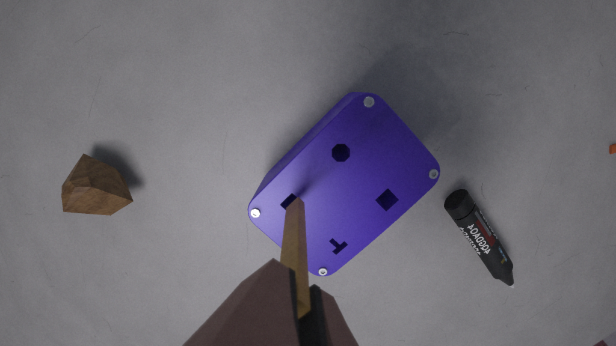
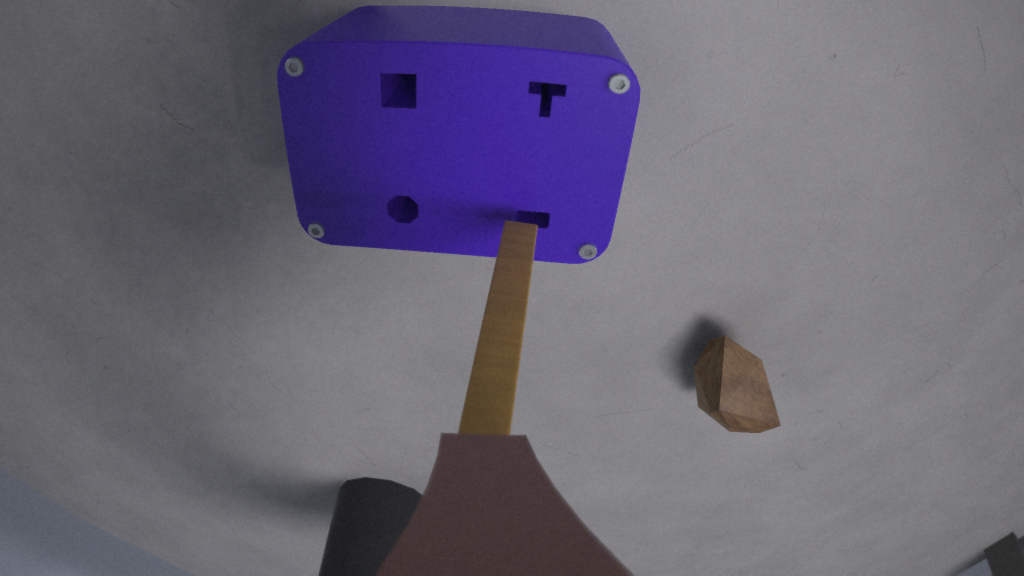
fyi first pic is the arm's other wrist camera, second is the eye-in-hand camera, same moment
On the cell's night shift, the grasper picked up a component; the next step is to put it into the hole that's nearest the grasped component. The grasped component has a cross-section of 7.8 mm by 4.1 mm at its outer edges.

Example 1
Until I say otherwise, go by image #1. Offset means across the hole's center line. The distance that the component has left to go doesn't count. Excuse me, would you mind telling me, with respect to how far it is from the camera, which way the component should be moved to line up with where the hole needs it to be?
Farther from the camera
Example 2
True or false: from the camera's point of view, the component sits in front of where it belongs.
True
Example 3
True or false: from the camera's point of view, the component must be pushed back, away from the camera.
True
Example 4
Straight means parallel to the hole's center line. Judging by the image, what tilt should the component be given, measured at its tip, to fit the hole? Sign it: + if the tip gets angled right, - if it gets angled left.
2°
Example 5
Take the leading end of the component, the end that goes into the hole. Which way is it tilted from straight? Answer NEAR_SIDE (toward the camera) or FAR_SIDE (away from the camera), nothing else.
FAR_SIDE
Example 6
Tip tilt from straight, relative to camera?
3° away from the camera.
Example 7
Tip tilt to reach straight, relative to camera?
3° toward the camera.
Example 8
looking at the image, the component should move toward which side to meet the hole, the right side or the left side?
the left side
